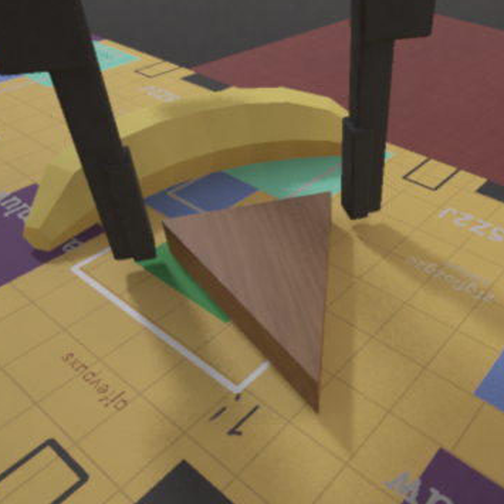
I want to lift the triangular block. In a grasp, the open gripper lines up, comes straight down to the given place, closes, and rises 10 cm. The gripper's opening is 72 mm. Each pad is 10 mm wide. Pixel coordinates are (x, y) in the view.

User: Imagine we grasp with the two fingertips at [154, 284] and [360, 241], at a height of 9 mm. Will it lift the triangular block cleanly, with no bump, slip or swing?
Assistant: Yes.
